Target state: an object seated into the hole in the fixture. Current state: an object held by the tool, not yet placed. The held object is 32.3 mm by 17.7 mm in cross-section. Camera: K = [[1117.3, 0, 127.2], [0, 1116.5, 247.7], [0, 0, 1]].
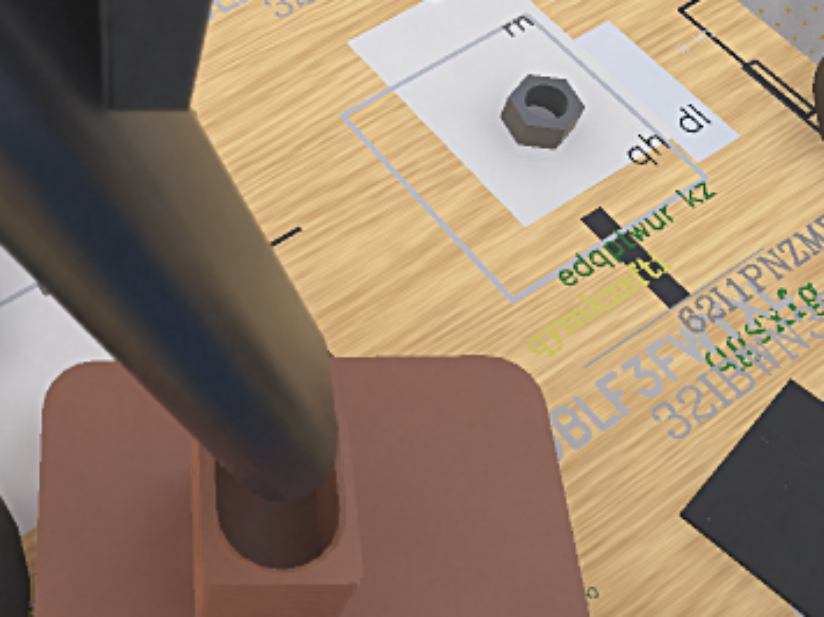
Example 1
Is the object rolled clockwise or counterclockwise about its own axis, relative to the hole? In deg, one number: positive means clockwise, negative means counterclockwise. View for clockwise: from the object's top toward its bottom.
0

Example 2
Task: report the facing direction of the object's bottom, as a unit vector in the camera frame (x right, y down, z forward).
[0.37, 0.45, 0.81]

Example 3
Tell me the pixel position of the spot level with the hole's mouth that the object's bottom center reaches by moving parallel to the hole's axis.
(272,441)

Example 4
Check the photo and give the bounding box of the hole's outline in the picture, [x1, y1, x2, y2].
[213, 371, 339, 566]

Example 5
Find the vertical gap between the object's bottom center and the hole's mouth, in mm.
16.4 mm

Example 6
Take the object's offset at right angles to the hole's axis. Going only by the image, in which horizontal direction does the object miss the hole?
Leftward

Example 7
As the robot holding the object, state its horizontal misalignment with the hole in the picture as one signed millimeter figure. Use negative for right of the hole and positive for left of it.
+1.4 mm

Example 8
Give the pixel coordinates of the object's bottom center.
(280,405)

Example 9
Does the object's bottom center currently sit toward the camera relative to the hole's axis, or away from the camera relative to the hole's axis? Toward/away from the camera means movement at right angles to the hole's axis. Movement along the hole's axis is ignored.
away

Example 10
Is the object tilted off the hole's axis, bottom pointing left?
no

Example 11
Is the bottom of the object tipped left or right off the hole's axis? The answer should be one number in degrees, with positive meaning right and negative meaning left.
19

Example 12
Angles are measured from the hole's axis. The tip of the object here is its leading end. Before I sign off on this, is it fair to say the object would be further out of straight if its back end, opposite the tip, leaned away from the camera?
No

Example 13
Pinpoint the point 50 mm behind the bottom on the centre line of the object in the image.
(179,271)

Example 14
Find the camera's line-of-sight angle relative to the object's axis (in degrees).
25 deg

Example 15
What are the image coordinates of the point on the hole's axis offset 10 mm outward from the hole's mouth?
(280,444)

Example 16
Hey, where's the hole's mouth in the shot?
(275,464)
